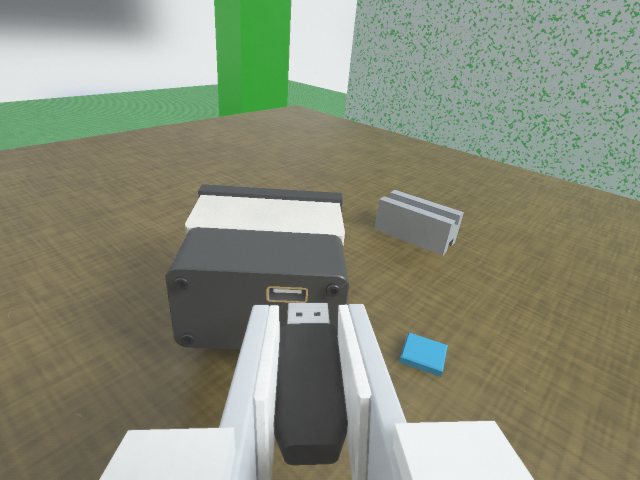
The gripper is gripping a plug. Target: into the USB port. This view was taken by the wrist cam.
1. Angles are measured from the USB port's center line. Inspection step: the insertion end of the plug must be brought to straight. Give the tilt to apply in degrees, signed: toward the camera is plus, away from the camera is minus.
2.8°
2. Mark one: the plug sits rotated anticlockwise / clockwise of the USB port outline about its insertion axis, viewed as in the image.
anticlockwise
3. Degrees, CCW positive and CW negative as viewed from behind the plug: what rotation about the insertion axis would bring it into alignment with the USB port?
-3.6°
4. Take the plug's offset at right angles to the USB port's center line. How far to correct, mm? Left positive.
7 mm
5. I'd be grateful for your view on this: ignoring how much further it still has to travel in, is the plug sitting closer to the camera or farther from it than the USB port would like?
closer
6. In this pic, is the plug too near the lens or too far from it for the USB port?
Too near
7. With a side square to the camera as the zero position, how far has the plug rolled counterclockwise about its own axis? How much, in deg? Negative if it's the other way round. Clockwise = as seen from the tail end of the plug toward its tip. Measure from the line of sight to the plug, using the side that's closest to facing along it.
-1.4
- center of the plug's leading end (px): (307, 308)
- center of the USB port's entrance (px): (287, 294)
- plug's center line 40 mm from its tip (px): (310, 422)
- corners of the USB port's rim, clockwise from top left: (268, 287), (306, 289), (305, 301), (268, 299)
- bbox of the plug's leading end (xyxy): [288, 302, 327, 314]
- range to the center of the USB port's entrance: 13.8 cm
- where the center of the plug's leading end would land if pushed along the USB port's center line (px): (307, 281)
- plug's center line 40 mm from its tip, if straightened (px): (309, 428)
